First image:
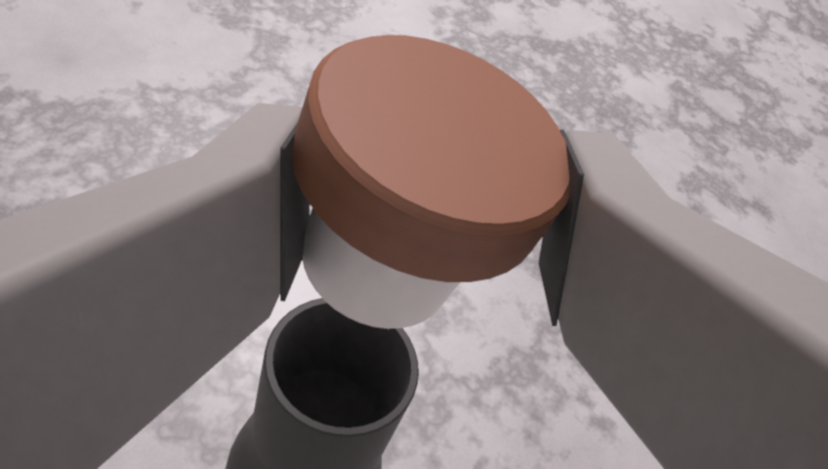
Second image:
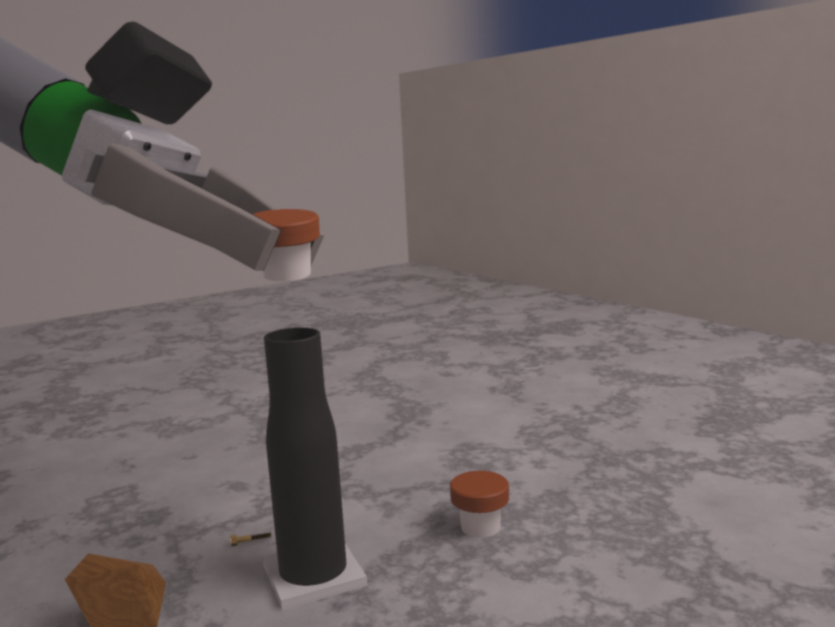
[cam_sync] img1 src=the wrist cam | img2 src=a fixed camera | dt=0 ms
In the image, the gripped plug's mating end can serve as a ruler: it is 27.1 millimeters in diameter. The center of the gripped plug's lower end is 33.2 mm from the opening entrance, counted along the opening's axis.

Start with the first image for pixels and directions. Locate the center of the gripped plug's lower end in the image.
[376, 263]
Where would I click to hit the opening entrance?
[343, 361]
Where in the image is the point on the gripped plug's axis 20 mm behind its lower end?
[419, 179]
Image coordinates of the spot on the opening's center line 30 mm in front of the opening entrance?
[373, 275]
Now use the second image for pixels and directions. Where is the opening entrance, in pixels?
[292, 334]
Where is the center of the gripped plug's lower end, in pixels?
[286, 274]
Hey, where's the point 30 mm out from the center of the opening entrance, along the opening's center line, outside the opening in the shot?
[287, 280]
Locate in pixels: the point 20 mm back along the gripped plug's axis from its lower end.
[284, 237]
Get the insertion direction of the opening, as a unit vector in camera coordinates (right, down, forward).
[0.05, 0.97, 0.23]
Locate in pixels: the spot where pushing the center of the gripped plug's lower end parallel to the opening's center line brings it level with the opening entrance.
[292, 334]
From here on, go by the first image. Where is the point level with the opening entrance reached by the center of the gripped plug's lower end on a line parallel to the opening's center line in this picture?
[342, 361]
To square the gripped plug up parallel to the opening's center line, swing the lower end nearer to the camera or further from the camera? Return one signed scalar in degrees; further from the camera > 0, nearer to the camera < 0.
+5
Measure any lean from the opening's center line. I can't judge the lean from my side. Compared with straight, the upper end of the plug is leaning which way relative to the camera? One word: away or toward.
away
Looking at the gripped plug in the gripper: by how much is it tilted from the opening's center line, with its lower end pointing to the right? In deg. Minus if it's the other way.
-5
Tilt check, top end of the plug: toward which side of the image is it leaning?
Right
